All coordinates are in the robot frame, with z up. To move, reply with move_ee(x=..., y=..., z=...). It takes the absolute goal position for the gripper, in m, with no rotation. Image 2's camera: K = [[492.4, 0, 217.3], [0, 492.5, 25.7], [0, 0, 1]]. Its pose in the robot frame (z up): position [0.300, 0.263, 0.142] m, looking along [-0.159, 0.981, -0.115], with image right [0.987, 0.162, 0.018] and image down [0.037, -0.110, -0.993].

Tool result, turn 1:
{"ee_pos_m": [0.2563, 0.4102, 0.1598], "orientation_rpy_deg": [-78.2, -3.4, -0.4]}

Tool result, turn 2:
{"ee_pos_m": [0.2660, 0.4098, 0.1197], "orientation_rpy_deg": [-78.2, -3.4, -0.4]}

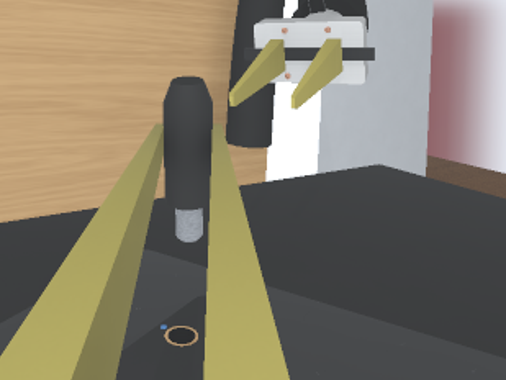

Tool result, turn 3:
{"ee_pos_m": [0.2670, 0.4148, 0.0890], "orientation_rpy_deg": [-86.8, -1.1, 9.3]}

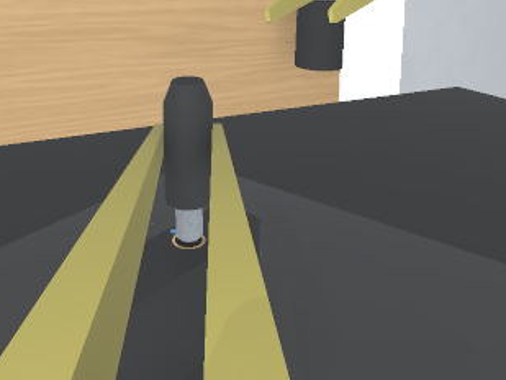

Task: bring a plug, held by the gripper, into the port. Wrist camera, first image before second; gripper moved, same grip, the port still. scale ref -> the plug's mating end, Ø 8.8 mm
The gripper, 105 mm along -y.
move_ee(x=0.2670, y=0.3098, z=0.0890)
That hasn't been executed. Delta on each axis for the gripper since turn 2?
[0.0010, 0.0050, -0.0307]
